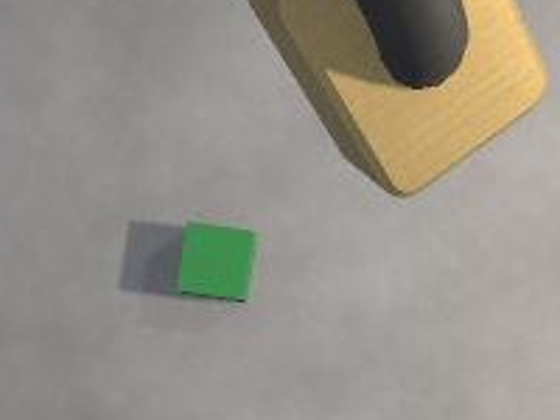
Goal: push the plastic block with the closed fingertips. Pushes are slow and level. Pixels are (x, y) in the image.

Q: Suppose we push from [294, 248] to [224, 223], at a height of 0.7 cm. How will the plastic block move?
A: It slides, and turns counterclockwise by about 50° (seen from above).
